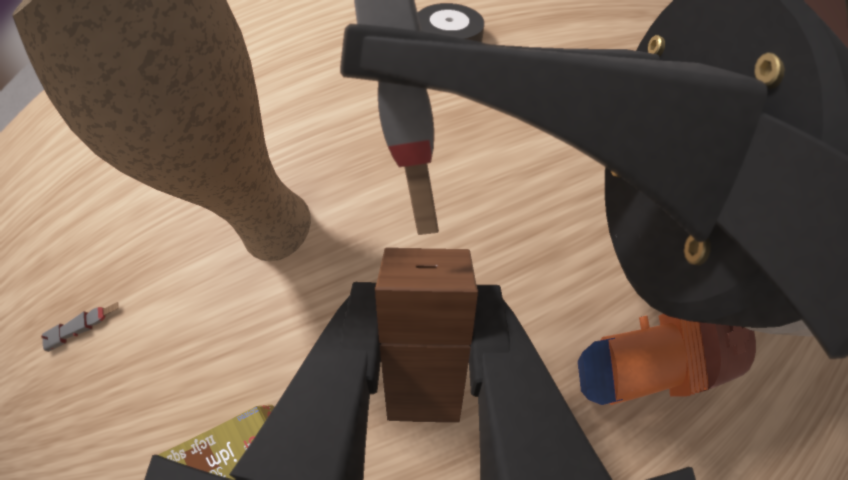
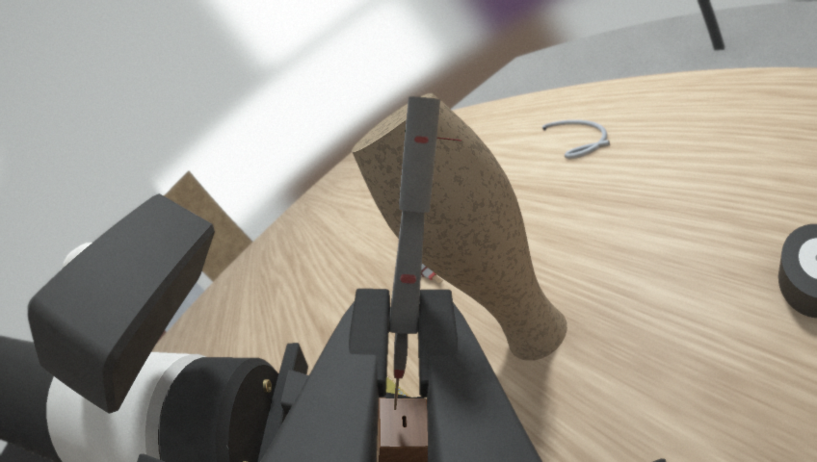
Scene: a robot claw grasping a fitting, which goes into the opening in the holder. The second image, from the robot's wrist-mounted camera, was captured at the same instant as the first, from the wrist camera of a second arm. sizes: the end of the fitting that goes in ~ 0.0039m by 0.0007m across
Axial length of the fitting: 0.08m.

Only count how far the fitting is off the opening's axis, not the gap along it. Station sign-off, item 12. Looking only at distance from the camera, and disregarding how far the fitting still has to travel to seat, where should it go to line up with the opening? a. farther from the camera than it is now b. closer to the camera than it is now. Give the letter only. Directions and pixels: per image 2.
a

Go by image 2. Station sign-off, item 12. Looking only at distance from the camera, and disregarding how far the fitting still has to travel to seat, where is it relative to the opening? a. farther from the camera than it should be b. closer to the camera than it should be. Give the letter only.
b
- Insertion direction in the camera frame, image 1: [-0.01, 0.88, 0.47]
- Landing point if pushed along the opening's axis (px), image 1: (427, 276)
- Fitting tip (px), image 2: (395, 405)

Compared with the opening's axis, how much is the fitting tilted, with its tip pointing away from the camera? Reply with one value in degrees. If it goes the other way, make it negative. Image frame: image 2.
-10

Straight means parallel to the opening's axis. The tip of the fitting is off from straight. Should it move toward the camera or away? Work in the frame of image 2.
away

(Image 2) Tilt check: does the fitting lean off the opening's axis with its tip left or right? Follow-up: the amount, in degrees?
Right, 1 degree

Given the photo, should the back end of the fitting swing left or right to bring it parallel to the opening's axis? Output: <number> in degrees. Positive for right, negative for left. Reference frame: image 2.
1
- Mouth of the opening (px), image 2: (404, 421)
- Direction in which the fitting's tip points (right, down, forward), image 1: [0.17, 0.88, 0.45]
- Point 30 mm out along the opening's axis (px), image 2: (414, 358)
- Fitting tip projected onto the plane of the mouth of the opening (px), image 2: (393, 421)
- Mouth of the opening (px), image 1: (426, 266)
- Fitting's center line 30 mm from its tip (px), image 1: (396, 59)
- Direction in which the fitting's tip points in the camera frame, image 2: [-0.09, 0.96, 0.28]
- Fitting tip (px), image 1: (428, 233)
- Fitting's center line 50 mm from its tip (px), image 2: (410, 238)

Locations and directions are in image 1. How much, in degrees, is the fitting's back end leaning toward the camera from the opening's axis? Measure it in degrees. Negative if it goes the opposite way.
-1

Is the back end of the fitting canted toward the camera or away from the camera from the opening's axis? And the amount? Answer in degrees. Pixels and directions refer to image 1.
Away, 1 degree
